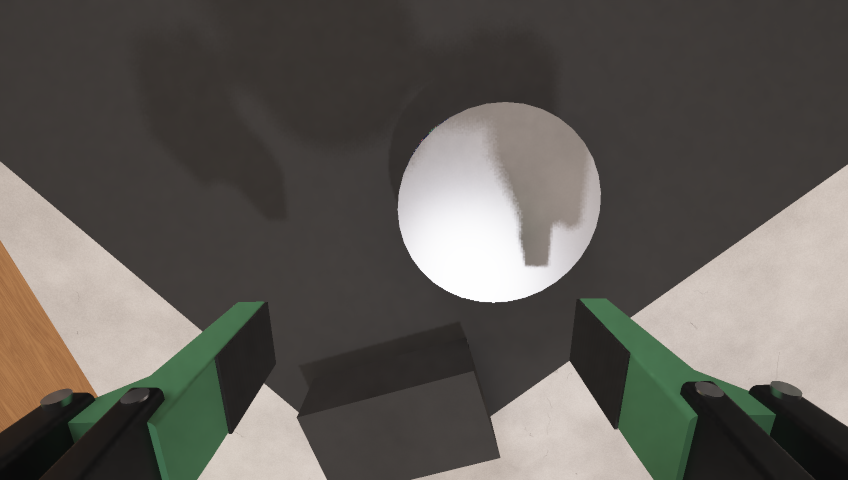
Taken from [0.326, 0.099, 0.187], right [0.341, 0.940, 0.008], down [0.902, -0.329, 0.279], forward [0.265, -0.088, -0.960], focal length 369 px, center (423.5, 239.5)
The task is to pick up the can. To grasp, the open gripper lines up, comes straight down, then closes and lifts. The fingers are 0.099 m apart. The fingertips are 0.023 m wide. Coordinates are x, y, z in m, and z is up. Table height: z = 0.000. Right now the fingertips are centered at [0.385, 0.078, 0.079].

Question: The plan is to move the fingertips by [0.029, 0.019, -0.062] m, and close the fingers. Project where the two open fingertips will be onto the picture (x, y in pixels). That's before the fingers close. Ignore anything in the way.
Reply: [378, 306] and [574, 304]

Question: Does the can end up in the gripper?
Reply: No

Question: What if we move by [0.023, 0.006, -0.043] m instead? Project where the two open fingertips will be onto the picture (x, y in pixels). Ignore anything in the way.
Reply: [343, 322] and [560, 320]

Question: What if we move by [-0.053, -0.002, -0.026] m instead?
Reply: [228, 174] and [505, 172]

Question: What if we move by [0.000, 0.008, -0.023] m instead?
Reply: [314, 295] and [569, 293]

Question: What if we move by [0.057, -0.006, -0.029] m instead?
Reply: [343, 411] and [565, 408]
